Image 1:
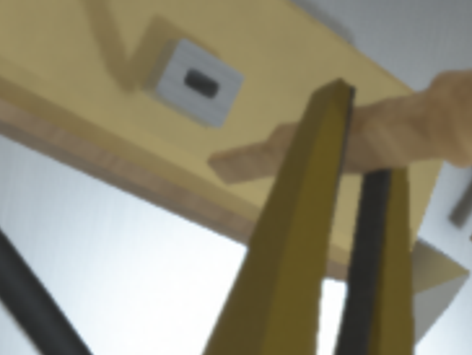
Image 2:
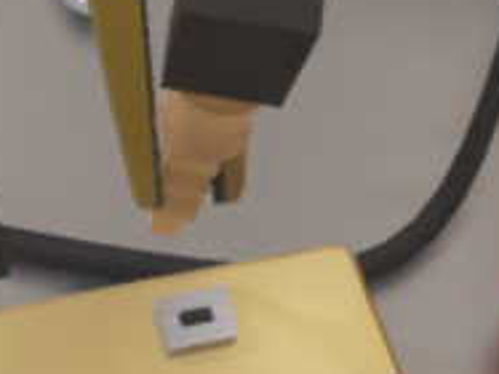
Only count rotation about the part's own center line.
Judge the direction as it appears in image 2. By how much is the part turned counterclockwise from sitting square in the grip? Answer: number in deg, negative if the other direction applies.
-14
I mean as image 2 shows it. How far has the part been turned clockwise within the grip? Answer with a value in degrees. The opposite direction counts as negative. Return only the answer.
+14
